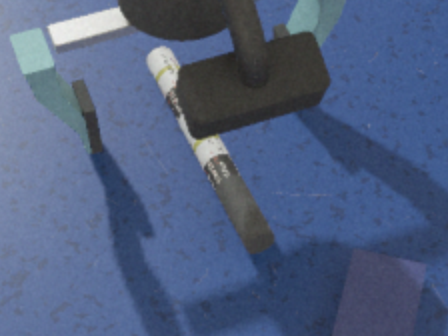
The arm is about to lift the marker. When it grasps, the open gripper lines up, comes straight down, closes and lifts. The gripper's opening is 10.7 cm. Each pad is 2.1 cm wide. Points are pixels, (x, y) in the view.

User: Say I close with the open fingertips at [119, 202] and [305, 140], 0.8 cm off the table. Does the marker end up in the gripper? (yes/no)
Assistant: yes
